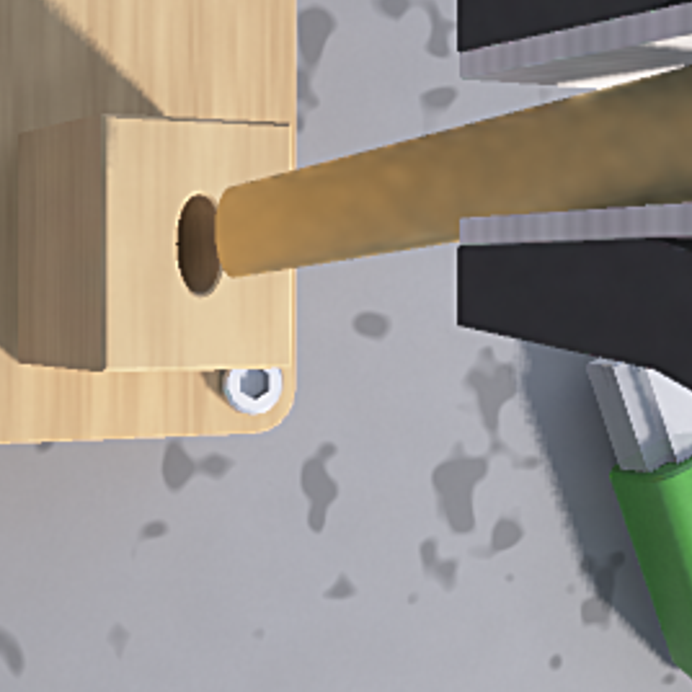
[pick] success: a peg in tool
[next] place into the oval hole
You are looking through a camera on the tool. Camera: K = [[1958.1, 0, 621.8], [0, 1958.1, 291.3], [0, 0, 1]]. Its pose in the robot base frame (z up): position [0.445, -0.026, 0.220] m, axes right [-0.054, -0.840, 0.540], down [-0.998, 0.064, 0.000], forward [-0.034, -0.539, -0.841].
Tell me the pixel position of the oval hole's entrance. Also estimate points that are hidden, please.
(200, 244)

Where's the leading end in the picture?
(232, 232)

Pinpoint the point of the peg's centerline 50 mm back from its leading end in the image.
(522, 170)

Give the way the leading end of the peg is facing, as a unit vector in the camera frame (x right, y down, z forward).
[-0.55, 0.06, 0.83]

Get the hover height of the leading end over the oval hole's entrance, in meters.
0.0077 m

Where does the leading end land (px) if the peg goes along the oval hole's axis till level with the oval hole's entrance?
(200, 234)

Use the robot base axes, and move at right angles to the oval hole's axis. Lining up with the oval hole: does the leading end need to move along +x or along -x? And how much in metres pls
-x, 0.0008 m

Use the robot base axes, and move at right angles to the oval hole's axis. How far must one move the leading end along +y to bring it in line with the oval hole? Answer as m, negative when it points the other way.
0.0000

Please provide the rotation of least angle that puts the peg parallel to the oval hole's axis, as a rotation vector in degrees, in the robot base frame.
[-1, -3, 0]

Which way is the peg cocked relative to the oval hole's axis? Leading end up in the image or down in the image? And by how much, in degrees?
Down, 3°

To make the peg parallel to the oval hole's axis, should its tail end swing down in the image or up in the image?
Down

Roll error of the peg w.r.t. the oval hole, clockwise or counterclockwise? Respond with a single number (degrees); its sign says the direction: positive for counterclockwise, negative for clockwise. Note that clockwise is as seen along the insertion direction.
0

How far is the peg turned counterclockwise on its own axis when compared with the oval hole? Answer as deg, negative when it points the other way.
0

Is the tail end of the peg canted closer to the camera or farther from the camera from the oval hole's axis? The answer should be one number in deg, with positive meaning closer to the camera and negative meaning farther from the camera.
-1

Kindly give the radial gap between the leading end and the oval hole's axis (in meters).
0.0008 m
